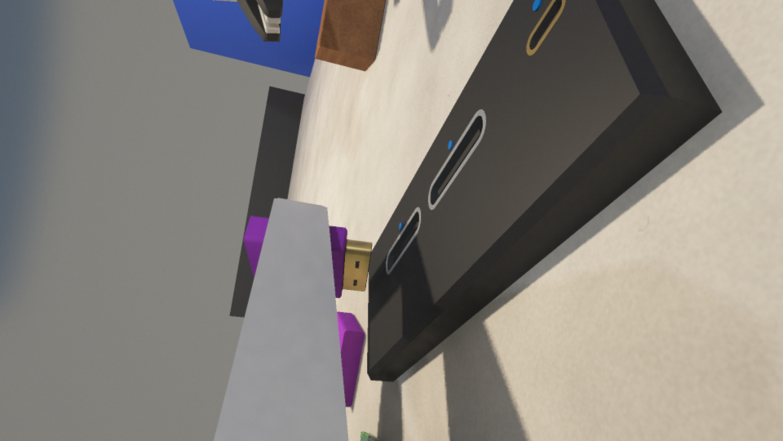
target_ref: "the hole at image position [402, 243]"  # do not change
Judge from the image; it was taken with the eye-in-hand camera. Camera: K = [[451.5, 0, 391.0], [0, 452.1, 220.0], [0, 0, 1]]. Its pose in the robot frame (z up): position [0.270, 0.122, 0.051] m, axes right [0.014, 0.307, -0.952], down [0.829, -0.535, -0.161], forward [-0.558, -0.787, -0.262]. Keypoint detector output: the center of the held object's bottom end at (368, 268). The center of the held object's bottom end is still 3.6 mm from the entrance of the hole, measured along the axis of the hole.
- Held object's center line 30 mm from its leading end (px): (272, 257)
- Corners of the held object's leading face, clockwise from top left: (372, 239), (371, 253), (364, 294), (366, 281)
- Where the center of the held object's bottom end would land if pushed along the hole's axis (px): (379, 270)
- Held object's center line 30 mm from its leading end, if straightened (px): (270, 255)
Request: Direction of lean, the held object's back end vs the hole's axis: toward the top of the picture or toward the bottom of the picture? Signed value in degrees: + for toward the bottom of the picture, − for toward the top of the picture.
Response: 1
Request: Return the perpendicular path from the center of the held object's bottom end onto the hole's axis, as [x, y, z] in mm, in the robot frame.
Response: [2.4, 21.4, 0.0]
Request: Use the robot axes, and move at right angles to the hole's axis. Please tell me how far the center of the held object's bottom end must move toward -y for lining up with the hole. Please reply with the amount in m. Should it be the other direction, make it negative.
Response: -0.0214
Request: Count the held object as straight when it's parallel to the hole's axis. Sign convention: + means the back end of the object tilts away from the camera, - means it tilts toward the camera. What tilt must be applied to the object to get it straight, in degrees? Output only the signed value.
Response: -12
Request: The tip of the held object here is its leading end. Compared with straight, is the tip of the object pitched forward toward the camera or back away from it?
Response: The tip is pitched forward toward the camera.
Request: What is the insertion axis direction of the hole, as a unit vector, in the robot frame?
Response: [0.00, 0.00, -1.00]
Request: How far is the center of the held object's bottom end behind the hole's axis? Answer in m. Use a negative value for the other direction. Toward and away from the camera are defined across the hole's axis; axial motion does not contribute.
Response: 0.0197
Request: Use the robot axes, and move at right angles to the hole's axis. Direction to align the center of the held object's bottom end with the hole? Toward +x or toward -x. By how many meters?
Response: +x, 0.0024 m
